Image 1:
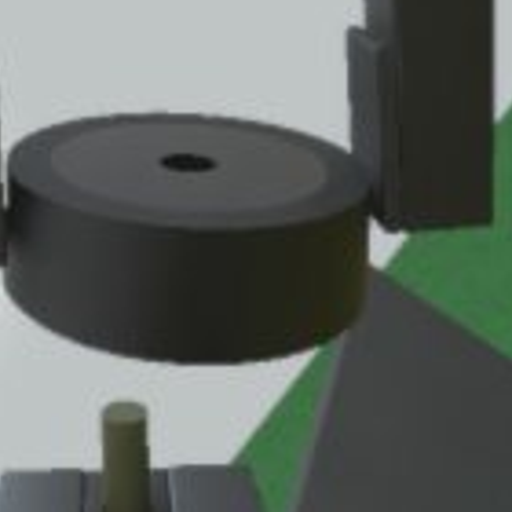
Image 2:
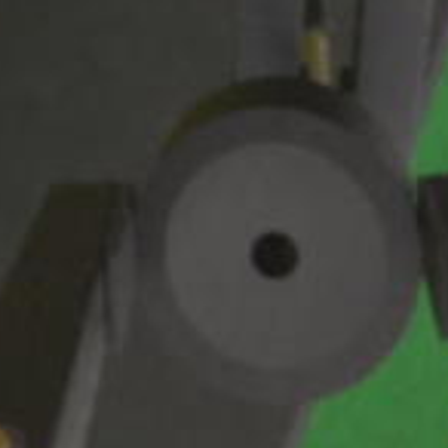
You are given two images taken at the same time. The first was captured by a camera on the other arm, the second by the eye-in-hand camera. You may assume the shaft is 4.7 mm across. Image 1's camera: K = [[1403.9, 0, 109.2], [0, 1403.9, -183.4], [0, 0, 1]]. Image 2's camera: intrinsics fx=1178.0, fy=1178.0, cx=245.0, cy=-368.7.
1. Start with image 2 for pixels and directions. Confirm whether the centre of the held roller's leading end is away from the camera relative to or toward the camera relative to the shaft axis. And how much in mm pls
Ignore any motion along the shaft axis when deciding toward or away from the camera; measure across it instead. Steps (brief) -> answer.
Image 2: leading end at [281, 209], shaft at [322, 192]
Image 1: leading end at [182, 287], shaft at [124, 411]
Let g be the gap along the axis, d the offset away from image 2's camera, and s the offset to the right in image 2
s ≈ -5.5 mm
In image 2 it looks 1.6 mm out along the axis: 0.41 g + 0.91 d + 0.03 s = 1.6
In image 1 it looks 10.7 mm out along the axis: 0.9 g + 0.44 d - 0.04 s = 10.7
Solving: g = 13.7 mm, d = -4.2 mm
So: toward, 4.2 mm
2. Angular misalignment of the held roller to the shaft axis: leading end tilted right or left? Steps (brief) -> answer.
Leading end at [281, 209]
10 mm back along its center line: [275, 246]
If it were straight, that would be at [281, 248]
The difference has a component of 5.4 px left
At about 8.36 px/mm, that's 5.4 / 8.36 = 0.6 mm
Its rear end leans asin(0.6 / 10) = 3° that way, so its leading end points right
So: right
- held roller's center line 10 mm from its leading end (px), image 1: [187, 184]
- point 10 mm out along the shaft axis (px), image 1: [121, 312]
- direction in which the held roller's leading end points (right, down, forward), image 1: [-0.04, 1.00, 0.07]
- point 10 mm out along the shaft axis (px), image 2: [324, 227]
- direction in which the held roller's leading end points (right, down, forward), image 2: [0.10, 0.03, 0.99]
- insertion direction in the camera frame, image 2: [0.03, 0.02, 1.00]
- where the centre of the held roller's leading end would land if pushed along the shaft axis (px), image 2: [282, 162]
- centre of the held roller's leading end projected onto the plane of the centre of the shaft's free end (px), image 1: [186, 428]
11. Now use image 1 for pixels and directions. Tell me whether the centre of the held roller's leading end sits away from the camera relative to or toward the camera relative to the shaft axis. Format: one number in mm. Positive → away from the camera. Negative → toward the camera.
-3.6
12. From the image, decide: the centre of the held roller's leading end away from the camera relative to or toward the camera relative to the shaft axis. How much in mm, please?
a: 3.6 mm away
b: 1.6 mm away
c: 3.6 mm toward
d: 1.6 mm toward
c
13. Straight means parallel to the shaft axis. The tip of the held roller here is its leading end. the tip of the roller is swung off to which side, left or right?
left
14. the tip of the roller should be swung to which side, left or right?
right
